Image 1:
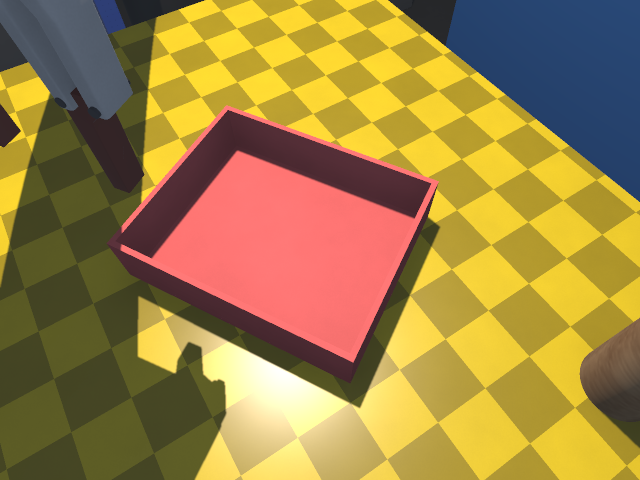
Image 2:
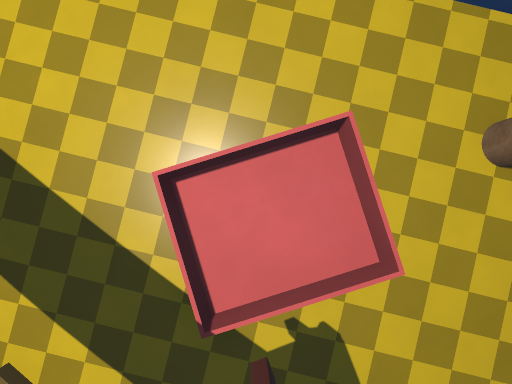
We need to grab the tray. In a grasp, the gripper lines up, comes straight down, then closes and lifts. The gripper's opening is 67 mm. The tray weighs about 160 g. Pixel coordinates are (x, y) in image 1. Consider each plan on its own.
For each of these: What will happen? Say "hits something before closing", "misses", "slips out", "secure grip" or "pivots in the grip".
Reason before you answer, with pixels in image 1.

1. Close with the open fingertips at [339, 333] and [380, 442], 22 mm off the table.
Way in: clear.
The fingers overlap it by 21 mm from their tips.
Width at the pads: 11 mm
Once gripped, the pads press on it about 20° from head-on.
Weight: about 160 g
Center of mass: [282, 234], 109 mm horizontally from the middle of where it's gripped
The pads can hold that.
Answer: secure grip

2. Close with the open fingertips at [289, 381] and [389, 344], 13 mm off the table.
Way in: clear.
The fingers overlap it by 31 mm from their tips.
They meet a corner or a slope.
That's too steep for friction to hold.
Answer: slips out

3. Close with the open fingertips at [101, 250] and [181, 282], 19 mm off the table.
Way in: a finger hits the tray at [182, 273].
Answer: hits something before closing

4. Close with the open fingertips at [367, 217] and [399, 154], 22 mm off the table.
Way in: clear.
The fingers overlap it by 21 mm from their tips.
Width at the pads: 3 mm
Once gripped, the pads press on it head-on.
Weight: about 160 g
Center of mass: [282, 234], 87 mm horizontally from the middle of where it's gripped
The pads can hold that.
Answer: secure grip

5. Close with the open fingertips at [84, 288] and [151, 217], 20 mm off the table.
Way in: a finger hits the tray at [152, 191].
Answer: hits something before closing

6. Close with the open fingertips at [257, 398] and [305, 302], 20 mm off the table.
Way in: clear.
The fingers overlap it by 24 mm from their tips.
Width at the pads: 4 mm
Once gripped, the pads press on it head-on.
Weight: about 160 g
Center of mass: [282, 234], 82 mm horizontally from the middle of where it's gripped
The pads can hold that.
Answer: secure grip
